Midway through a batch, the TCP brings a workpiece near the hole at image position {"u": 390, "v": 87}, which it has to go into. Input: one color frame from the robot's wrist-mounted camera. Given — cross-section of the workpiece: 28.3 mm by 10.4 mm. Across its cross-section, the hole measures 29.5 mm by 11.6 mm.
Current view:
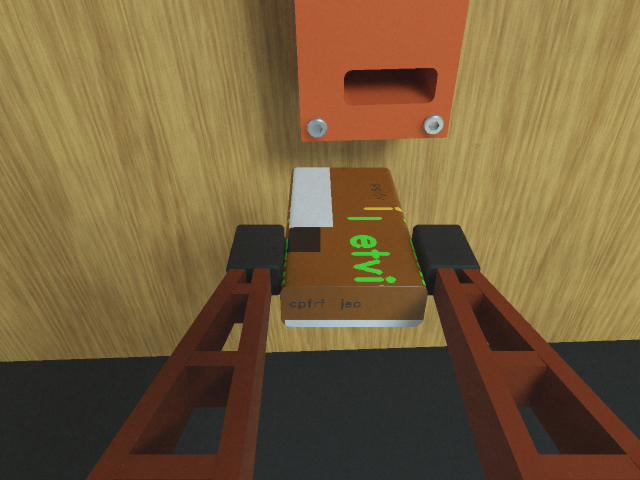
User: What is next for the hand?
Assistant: Tilt the workpiece's rear end 6° to the far side, pivoting on its tip. Shift the workpiece 19.9 mm right and 11.0 mm to the near side. Then push it straight in.
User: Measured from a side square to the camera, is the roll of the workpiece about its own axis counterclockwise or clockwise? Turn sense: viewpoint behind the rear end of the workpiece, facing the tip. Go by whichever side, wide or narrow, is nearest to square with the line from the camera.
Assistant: clockwise
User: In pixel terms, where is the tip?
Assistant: [340, 184]
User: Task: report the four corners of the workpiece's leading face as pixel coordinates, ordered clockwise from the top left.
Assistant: [290, 167], [391, 167], [388, 200], [291, 200]
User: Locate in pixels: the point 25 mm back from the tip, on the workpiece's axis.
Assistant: [345, 229]
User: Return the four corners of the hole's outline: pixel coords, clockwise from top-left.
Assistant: [344, 70], [438, 67], [433, 103], [343, 105]
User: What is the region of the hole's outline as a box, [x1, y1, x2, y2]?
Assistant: [343, 67, 438, 105]
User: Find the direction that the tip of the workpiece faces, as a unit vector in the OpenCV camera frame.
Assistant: [0.00, -0.55, 0.83]
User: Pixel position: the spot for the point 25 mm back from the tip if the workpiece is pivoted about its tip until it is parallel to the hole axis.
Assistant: [345, 239]
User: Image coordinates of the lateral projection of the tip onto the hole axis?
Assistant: [405, 135]
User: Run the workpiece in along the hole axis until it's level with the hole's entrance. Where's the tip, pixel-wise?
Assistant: [336, 131]
